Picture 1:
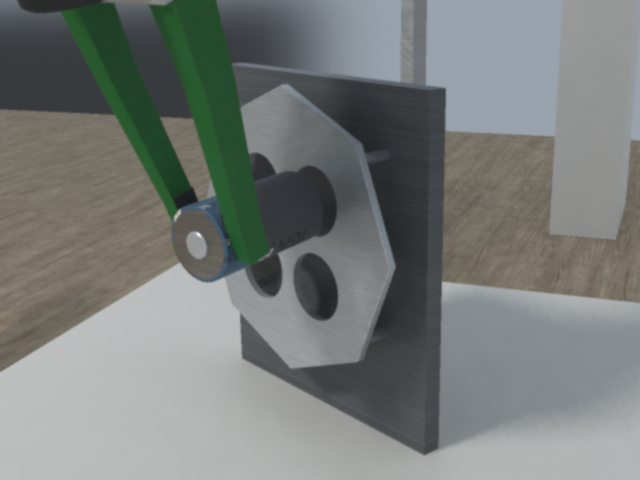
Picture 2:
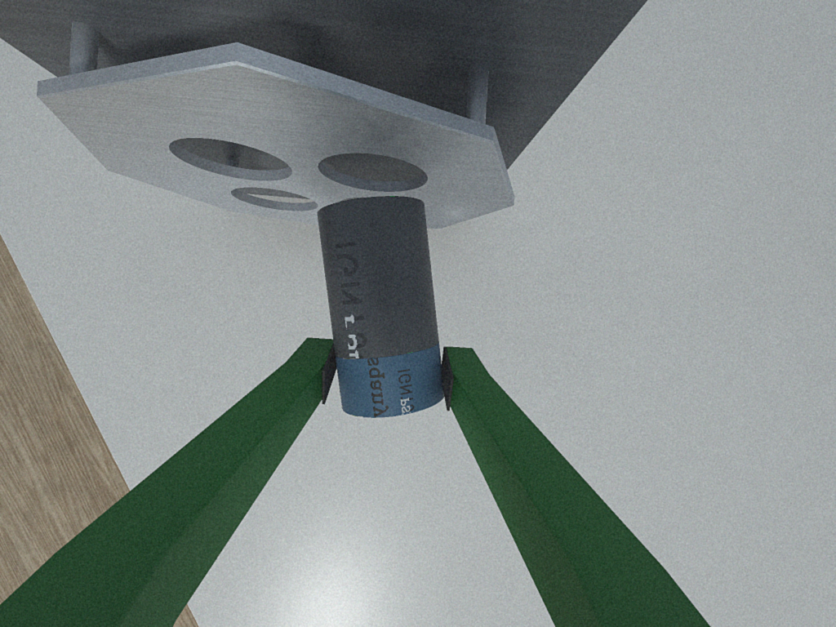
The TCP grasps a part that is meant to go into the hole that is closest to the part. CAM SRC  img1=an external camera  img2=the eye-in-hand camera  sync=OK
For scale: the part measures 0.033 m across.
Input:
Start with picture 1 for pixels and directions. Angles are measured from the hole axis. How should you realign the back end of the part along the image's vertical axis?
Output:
Tilt it up
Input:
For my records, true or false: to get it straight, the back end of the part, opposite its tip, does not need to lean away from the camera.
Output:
False
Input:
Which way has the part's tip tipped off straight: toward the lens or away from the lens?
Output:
Away from the lens, by 9°.
